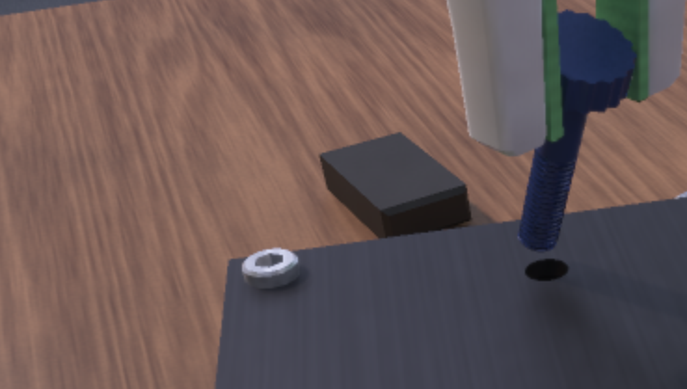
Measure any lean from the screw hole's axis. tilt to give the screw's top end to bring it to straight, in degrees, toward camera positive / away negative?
-17.2°

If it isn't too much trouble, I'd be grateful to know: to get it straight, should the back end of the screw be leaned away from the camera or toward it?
Away

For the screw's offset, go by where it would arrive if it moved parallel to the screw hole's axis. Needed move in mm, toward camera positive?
1.5 mm

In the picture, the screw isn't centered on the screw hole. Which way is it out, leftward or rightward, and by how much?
Leftward, 0.7 mm

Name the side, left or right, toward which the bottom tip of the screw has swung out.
left

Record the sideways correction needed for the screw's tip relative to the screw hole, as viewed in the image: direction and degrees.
Right, 13.7°
